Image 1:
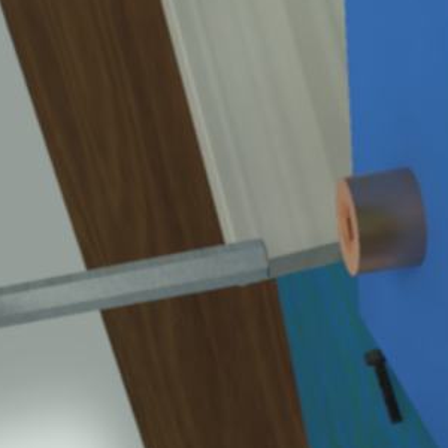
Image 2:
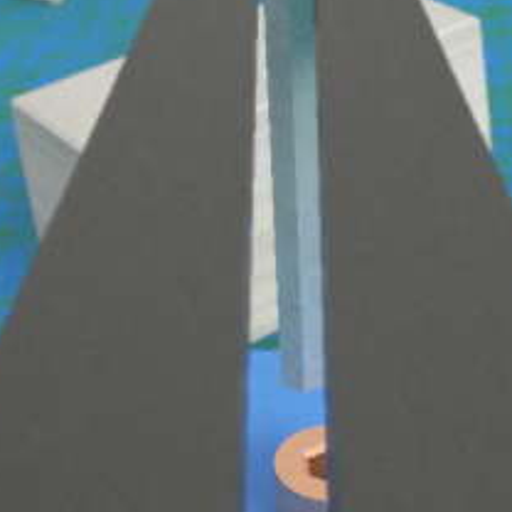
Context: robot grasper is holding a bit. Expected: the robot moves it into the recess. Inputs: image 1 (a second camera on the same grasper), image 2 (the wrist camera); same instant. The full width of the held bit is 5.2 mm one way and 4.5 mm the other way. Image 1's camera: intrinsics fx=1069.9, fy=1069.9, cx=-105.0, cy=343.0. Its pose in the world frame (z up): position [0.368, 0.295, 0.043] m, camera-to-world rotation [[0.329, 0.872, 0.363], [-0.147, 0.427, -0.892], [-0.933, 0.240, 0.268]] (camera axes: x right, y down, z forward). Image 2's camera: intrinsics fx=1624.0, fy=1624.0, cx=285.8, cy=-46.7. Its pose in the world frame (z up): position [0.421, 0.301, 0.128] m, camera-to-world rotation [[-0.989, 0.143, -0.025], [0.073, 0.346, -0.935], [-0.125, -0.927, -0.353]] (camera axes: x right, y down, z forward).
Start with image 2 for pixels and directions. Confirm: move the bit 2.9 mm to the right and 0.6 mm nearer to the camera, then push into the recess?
Not yet. Roll the bit 4 deg anticlockwise, as seen from its back end. Then make that move, and slide it straight in.
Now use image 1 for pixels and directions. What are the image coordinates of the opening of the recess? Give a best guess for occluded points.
(346, 226)
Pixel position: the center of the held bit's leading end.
(265, 258)
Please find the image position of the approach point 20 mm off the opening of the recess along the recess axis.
(174, 253)
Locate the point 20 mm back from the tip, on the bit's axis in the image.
(102, 288)
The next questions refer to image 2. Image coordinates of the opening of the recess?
(333, 461)
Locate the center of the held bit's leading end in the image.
(304, 378)
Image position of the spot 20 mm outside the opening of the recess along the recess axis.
(333, 287)
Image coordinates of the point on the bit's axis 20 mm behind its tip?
(297, 200)
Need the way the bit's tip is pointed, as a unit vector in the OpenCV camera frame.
[0.04, 0.93, 0.37]
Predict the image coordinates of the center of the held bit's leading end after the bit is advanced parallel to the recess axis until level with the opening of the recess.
(304, 457)
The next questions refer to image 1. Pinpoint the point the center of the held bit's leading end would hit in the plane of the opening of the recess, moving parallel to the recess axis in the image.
(346, 246)
